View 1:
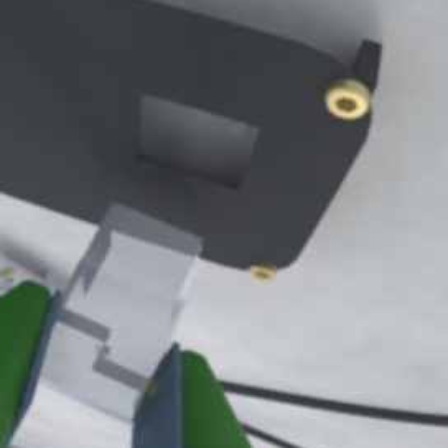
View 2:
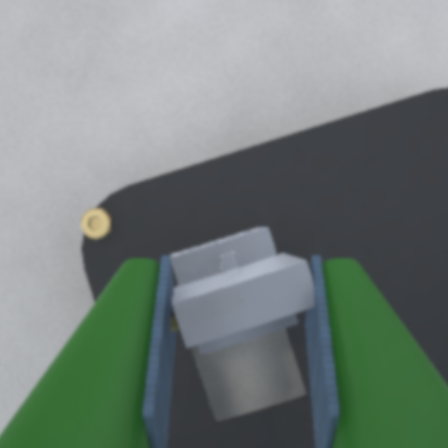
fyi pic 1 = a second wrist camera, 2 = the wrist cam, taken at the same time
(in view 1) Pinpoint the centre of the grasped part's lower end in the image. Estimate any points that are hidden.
x=155, y=240

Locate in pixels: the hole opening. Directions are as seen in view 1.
x=192, y=144

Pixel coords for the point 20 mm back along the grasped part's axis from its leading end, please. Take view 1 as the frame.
x=108, y=335

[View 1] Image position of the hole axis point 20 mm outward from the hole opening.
x=155, y=248

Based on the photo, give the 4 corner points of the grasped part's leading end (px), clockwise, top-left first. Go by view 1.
x=115, y=202, x=201, y=238, x=191, y=274, x=115, y=242

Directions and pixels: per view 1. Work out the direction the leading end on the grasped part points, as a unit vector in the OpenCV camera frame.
[0.39, -0.75, 0.54]

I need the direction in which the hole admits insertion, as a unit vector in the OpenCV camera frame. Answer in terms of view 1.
[0.30, -0.79, 0.54]

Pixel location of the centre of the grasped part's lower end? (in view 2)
x=228, y=284

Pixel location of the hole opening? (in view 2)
x=247, y=367

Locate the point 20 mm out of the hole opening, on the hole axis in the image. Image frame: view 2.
x=248, y=393

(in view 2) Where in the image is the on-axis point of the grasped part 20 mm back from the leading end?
x=238, y=295

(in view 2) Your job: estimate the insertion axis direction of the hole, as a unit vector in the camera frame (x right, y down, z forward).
[0.00, 0.08, 1.00]

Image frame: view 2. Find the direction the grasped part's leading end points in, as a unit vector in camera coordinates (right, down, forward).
[-0.10, 0.11, 0.99]

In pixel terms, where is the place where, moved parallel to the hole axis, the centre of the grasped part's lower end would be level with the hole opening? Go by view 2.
x=229, y=279

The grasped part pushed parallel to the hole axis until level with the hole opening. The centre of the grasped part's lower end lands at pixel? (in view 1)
x=172, y=194

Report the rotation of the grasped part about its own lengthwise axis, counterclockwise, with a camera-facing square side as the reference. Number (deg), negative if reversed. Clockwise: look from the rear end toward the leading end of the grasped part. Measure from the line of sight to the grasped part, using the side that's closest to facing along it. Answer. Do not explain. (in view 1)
+7.9

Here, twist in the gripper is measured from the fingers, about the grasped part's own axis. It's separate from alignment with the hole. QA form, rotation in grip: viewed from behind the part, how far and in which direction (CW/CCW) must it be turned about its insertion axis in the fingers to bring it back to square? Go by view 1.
17.4° CW

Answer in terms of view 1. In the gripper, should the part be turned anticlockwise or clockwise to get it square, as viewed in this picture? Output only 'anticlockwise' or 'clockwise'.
clockwise

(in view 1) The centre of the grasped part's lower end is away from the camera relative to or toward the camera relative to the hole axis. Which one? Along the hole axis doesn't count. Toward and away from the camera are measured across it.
away

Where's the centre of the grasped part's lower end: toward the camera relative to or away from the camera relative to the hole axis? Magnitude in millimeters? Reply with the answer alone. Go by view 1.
18.4 mm away

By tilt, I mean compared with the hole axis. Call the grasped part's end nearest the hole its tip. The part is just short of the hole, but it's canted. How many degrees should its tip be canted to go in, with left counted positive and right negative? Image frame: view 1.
+5.5°

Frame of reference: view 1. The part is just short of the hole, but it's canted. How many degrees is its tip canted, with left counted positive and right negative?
-5.5°

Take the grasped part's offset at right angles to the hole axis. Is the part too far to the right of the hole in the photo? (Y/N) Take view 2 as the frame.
N

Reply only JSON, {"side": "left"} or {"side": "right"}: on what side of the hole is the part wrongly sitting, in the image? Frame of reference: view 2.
{"side": "left"}
